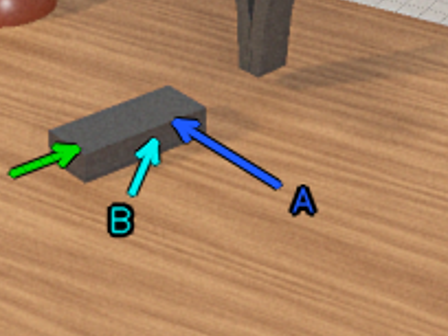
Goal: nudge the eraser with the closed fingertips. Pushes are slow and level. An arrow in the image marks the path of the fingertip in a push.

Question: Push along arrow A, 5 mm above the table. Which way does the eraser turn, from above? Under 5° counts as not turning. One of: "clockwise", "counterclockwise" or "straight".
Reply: counterclockwise
